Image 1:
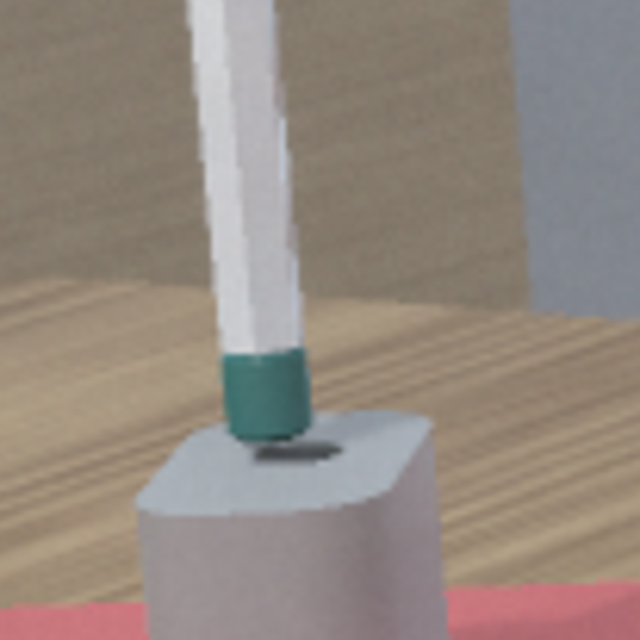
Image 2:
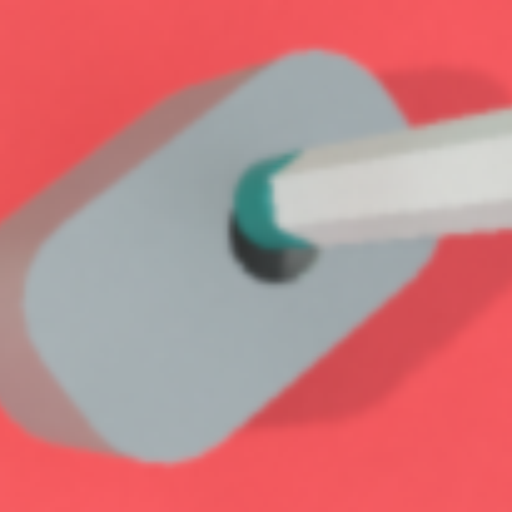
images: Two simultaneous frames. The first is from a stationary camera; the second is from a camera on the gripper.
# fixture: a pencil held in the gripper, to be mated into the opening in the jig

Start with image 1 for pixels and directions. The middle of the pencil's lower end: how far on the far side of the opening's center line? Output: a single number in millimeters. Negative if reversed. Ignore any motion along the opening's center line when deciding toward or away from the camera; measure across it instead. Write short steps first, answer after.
Image 1: leading end at (270, 435), opening at (297, 452)
Image 2: leading end at (273, 203), opening at (276, 233)
Let g be the gap along the axis, d the offset away from image 1's camera, and s the offset to the right in image 1
s ≈ -2.9 mm
In image 1 it looks 2.2 mm out along the axis: 0.98 g + 0.21 d = 2.2
In image 2 it looks -3.2 mm across the axis (down is positive): -0.67 d + 0.74 s = -3.2
Solving: g = 1.9 mm, d = 1.6 mm
=> 1.6

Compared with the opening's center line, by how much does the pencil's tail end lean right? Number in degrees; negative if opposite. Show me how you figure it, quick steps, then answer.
Leading end at (270, 435)
30 mm back along its center line: (247, 175)
If it were straight, that would be at (247, 175)
The difference has a component of 0.0 px right
At about 8.86 px/mm, that's 0.0 / 8.86 = 0.0 mm
Its tail end leans asin(0.0 / 30) = 0° that way
=> 0

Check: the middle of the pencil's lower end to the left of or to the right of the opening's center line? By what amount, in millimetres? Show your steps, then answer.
Leading end at (270, 435), opening at (297, 452)
Gap along the axis ≈ 1.9 mm
Pushed straight in, it lands at (272, 451)
Its miss has a component of 25.0 px left
Scale that way ≈ 8.73 px/mm
Offset = 25.0 / 8.73 = 2.9 mm
=> left, 2.9 mm

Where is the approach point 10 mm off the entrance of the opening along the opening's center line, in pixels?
(289, 366)

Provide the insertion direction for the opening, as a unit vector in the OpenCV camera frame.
[0.09, 0.94, 0.32]

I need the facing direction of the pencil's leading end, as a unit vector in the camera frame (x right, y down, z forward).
[0.09, 0.94, 0.32]

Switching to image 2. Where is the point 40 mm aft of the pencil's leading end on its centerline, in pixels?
(445, 178)

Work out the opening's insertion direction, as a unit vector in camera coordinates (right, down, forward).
[-0.46, -0.01, 0.89]

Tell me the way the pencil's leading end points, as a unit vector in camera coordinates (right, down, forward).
[-0.46, -0.01, 0.89]

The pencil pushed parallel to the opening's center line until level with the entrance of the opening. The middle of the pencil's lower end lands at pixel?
(267, 204)

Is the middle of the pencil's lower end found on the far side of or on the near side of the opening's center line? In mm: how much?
near side, 0.7 mm
